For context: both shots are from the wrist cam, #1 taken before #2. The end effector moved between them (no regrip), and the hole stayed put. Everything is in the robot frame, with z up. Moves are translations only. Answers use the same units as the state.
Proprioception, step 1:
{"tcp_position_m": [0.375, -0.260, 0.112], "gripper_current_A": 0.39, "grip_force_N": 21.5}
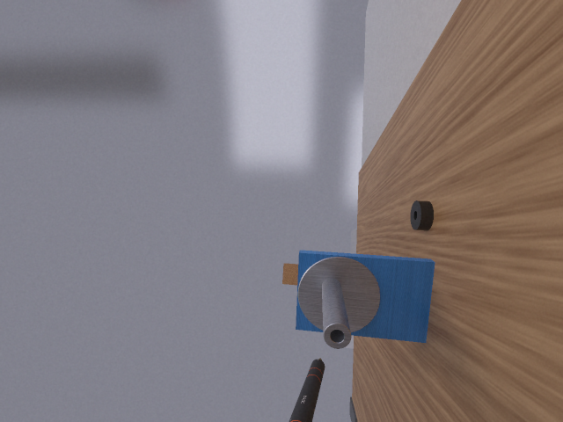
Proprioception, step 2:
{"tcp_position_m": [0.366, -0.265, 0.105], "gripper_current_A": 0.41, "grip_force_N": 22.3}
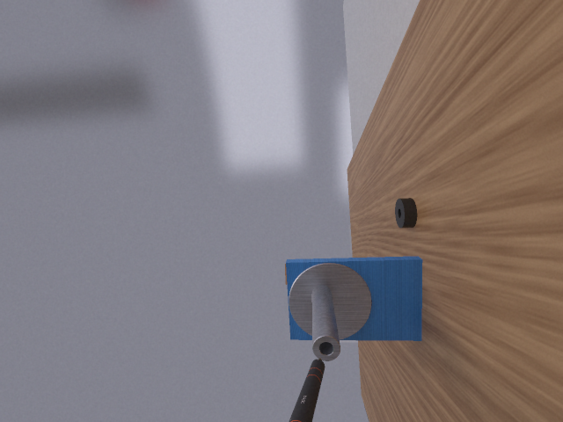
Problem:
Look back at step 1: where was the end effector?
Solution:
[0.375, -0.260, 0.112]
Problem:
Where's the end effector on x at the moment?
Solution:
0.366
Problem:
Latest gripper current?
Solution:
0.41 A
